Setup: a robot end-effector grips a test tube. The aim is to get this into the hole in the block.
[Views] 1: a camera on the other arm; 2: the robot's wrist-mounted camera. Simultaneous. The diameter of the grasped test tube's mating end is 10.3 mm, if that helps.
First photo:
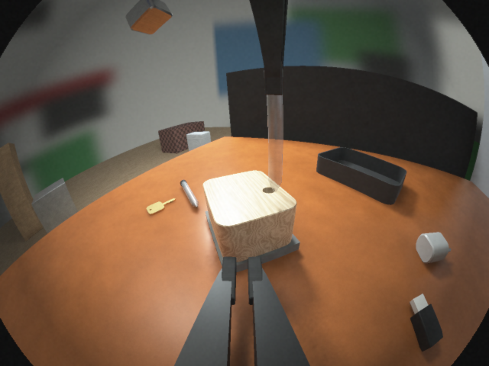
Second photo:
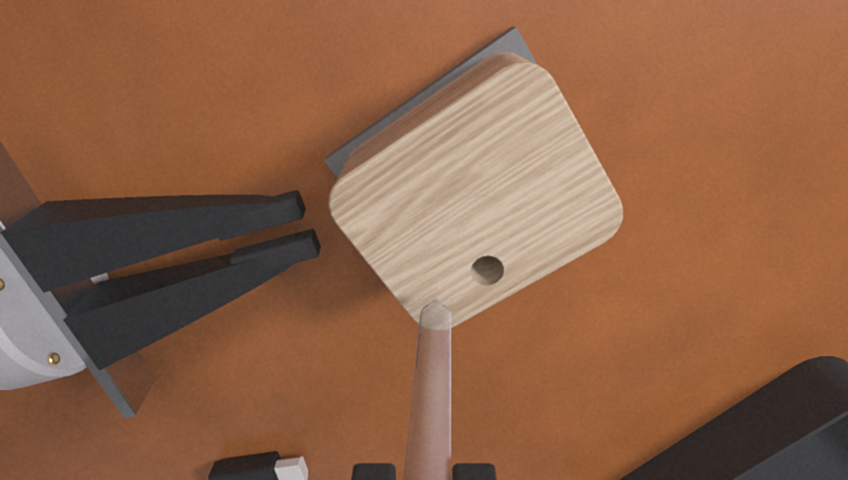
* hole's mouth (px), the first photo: x=268, y=190
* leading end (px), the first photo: x=274, y=191
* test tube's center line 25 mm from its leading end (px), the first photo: x=275, y=162
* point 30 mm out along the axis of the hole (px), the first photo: x=268, y=159
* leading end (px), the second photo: x=436, y=301
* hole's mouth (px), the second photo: x=487, y=270
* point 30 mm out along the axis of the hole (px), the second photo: x=498, y=315
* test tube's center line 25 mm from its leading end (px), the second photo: x=433, y=344
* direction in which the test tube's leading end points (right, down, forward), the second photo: [0.05, -0.41, 0.91]
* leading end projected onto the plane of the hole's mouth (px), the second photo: x=435, y=287
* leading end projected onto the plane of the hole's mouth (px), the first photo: x=274, y=201
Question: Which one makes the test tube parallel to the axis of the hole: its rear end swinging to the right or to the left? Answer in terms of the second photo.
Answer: right
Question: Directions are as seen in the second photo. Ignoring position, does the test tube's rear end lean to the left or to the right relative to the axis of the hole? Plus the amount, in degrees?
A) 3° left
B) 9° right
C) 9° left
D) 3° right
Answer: A
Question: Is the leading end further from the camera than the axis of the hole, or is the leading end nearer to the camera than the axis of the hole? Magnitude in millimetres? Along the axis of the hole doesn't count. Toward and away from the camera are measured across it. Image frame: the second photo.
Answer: 4 mm further
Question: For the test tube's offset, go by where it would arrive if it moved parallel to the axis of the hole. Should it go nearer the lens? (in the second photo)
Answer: Yes
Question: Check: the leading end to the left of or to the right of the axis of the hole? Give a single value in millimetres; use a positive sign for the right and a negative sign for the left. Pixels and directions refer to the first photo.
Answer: 5
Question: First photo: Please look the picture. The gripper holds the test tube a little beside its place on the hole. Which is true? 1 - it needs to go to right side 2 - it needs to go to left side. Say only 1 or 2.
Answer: 2
